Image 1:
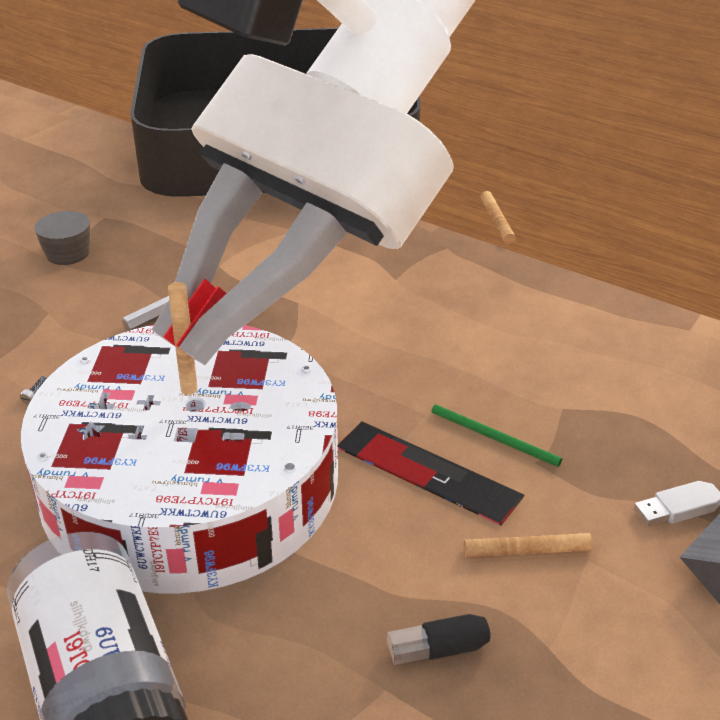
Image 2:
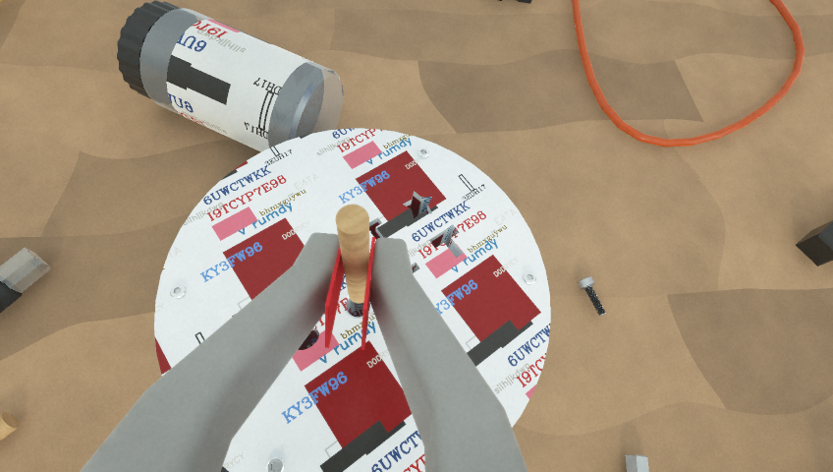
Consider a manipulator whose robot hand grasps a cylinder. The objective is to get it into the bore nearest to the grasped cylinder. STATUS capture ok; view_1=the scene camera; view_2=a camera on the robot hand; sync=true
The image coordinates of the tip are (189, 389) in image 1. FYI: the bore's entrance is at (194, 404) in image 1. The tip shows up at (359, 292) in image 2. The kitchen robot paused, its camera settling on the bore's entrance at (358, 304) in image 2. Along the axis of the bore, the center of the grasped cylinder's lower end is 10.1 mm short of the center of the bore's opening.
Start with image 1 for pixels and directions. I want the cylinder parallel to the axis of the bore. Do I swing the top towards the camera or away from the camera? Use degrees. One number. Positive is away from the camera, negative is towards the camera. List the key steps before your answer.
If it were straight, the cylinder would be seen about 51° from end-on
It's seen about 51° from end-on
Its top leans 51 - 51 = 0°
Final answer: 0

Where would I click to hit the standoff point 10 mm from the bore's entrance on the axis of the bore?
(192, 388)

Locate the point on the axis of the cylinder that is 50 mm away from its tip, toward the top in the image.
(178, 301)

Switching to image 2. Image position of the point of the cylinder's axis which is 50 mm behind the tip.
(353, 232)

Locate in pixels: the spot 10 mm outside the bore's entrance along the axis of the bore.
(357, 296)

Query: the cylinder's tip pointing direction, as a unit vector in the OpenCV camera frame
[-0.09, 0.41, 0.91]

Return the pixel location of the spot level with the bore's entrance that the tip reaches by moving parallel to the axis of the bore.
(359, 300)

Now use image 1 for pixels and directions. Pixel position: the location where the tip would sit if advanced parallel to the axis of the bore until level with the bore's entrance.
(191, 405)

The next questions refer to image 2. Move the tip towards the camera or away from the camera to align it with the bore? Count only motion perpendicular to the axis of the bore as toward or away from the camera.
Towards

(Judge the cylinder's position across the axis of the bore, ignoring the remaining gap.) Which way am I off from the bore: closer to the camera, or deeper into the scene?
Deeper into the scene.
